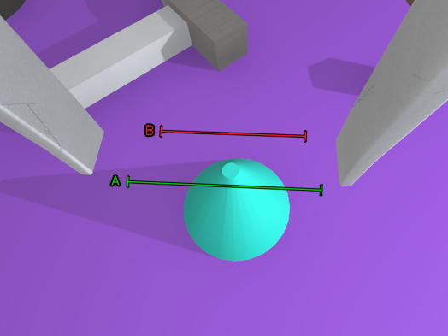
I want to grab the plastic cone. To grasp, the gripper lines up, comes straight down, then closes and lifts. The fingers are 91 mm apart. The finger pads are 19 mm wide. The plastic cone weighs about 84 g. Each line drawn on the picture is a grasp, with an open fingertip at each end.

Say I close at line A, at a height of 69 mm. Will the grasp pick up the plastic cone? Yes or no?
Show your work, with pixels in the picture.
Open fingertips: (127, 181) and (321, 190)
Way in: clear.
Between the pads: nothing. They close 8 mm short of it.
Answer: No
